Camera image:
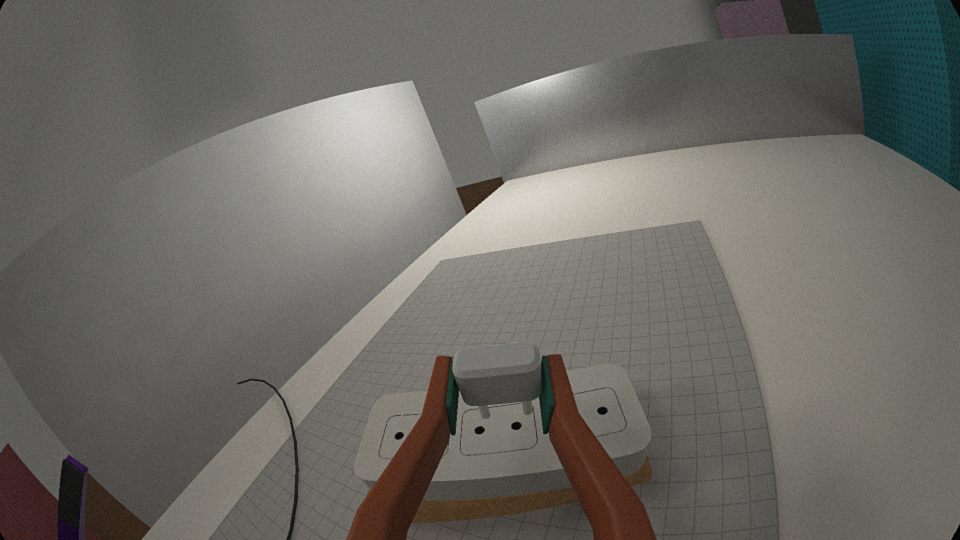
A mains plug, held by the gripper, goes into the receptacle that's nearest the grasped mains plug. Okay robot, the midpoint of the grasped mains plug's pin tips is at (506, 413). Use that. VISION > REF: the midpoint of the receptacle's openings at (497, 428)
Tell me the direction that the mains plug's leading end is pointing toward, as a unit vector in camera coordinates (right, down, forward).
[0.16, 0.81, 0.56]
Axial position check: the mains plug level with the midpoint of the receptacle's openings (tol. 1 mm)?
no
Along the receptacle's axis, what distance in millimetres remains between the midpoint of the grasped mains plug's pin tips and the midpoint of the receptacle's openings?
20.8 mm
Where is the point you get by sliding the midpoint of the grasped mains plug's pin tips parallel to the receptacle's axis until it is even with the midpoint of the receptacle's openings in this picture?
(513, 439)
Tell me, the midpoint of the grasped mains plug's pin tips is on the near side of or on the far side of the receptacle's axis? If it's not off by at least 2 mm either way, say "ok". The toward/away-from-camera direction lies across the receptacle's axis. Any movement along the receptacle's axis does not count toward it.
near side
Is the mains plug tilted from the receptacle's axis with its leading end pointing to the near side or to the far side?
far side
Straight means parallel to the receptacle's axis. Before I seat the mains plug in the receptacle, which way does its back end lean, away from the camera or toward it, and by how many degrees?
Toward the camera, by 9.1 degrees.
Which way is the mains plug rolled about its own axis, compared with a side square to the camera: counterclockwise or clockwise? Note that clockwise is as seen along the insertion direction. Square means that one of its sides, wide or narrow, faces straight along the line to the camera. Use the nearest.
clockwise
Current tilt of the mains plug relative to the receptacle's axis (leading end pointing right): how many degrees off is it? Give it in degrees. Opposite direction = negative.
-0.8
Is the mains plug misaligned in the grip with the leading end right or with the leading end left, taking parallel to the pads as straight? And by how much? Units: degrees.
right, 7.6°
